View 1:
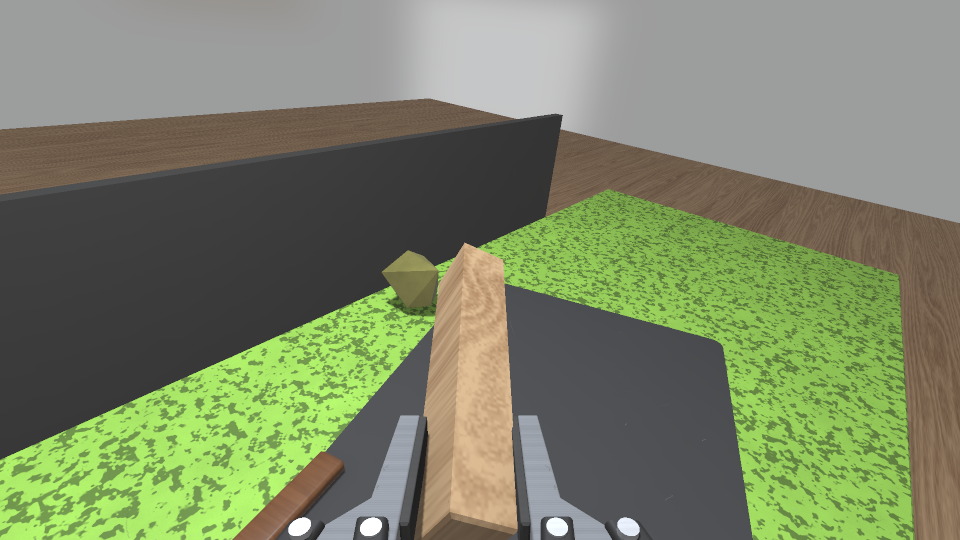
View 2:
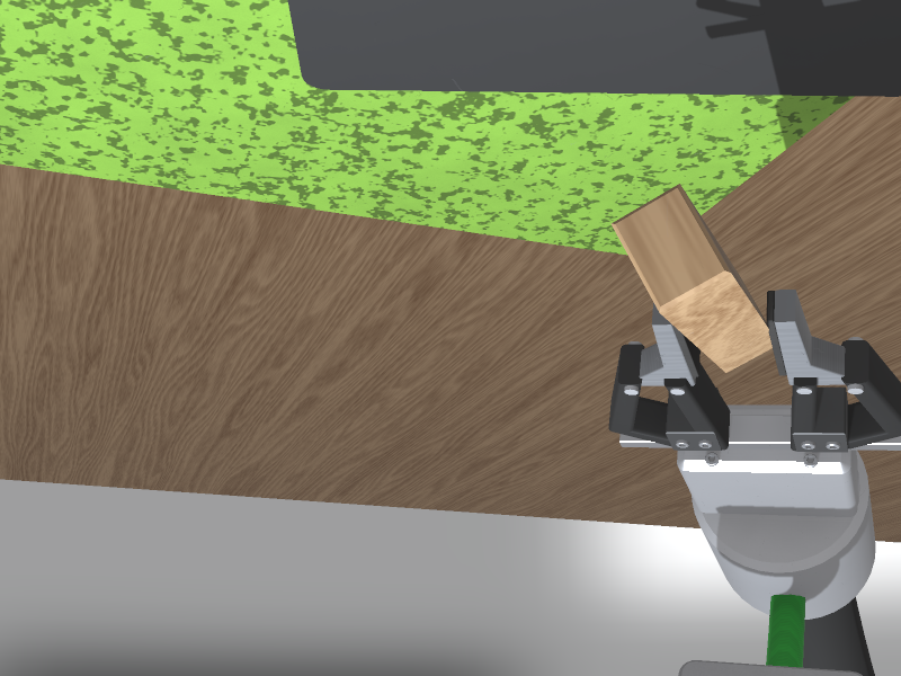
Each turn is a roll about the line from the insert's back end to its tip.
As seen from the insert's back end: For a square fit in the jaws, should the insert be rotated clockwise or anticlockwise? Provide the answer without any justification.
Anticlockwise
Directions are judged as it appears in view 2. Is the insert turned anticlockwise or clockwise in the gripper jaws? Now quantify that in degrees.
28° anticlockwise
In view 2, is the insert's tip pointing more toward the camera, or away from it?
Toward
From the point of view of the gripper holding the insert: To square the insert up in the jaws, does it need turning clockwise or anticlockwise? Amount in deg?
28° anticlockwise
